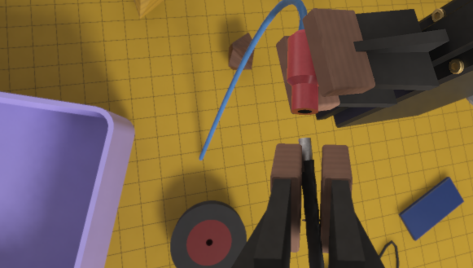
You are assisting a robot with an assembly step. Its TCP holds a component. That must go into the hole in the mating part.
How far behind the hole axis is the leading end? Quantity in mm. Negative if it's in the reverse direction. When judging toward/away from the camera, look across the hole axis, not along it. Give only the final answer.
2
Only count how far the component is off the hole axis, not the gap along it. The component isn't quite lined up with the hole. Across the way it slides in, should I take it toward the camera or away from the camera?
toward
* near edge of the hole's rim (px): (304, 109)
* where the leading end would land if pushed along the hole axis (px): (304, 113)
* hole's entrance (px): (304, 111)
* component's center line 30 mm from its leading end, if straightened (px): (303, 251)
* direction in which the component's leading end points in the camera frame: [-0.10, -0.97, 0.24]
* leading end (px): (304, 138)
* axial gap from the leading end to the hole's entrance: 7 mm
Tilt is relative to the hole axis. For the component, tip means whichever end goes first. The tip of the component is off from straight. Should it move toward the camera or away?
away
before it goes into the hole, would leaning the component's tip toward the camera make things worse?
yes
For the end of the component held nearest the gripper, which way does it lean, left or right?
right
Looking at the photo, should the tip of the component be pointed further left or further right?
It should be pointed further right.
